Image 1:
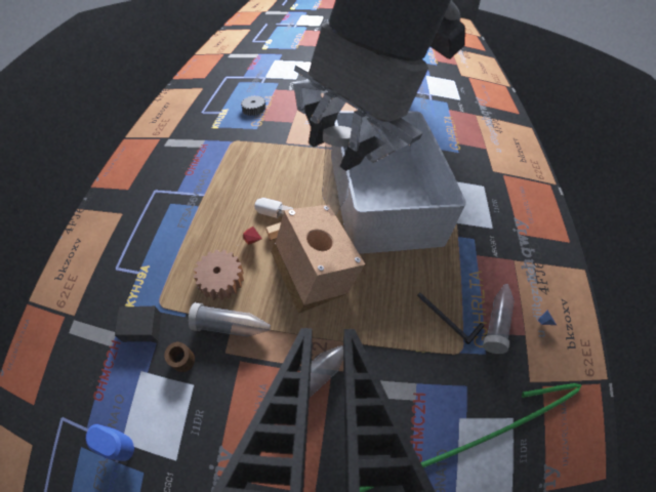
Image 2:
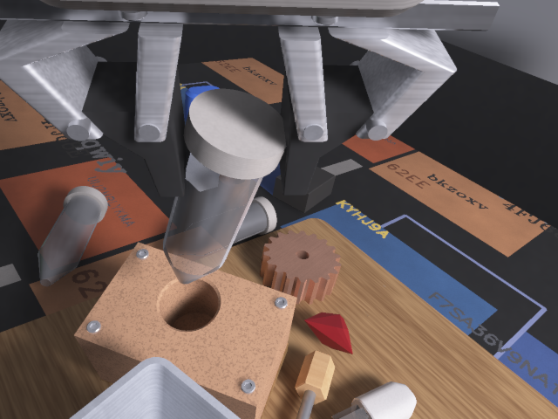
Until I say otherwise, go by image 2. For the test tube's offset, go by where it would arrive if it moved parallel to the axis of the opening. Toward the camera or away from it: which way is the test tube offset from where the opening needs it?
Toward
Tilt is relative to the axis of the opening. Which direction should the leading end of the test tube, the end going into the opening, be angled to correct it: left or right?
right
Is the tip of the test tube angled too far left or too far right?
Too far left
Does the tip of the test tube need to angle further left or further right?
Further right
